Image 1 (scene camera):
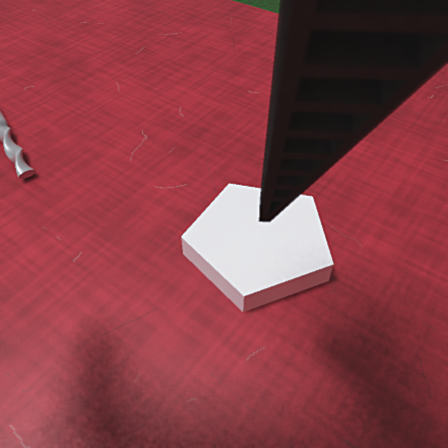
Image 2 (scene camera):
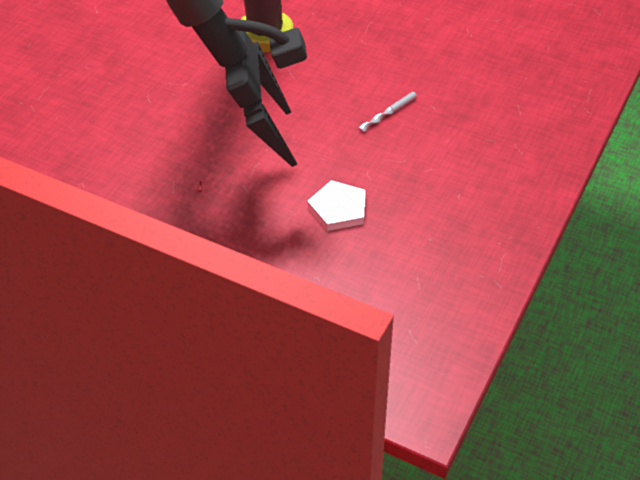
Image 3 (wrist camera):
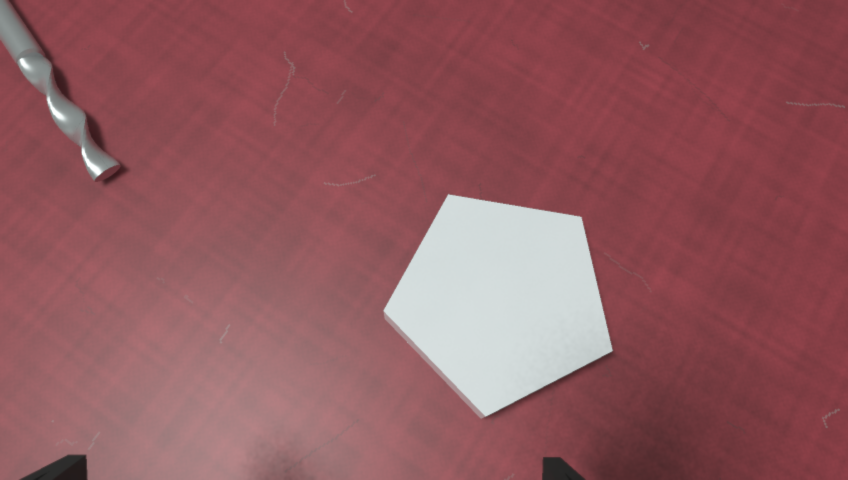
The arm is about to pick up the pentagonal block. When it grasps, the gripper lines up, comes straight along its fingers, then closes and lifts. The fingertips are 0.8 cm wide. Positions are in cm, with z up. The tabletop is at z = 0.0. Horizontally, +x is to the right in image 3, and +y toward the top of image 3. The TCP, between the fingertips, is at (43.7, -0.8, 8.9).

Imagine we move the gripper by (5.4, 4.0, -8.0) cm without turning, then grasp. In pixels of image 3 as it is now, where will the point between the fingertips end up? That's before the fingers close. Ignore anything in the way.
(505, 346)

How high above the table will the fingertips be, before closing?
0.8 cm

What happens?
It's held firmly, and lifts cleanly.

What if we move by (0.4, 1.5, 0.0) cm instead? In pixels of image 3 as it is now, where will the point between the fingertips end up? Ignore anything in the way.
(335, 402)
